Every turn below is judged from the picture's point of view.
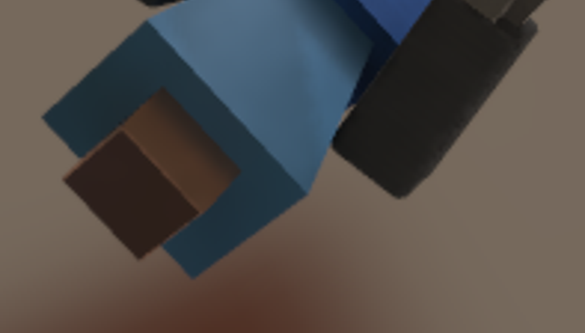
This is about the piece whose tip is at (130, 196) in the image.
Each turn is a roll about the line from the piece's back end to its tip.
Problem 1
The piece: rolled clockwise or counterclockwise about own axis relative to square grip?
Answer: clockwise
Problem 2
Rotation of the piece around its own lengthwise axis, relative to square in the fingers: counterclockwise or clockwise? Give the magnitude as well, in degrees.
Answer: 15° clockwise
